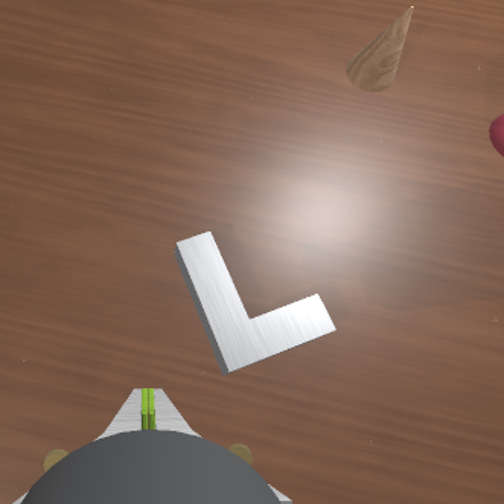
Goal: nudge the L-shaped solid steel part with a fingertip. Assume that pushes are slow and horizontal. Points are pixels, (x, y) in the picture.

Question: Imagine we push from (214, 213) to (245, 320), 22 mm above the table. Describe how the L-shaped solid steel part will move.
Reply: It slides, and turns counterclockwise by about 15° (seen from above).
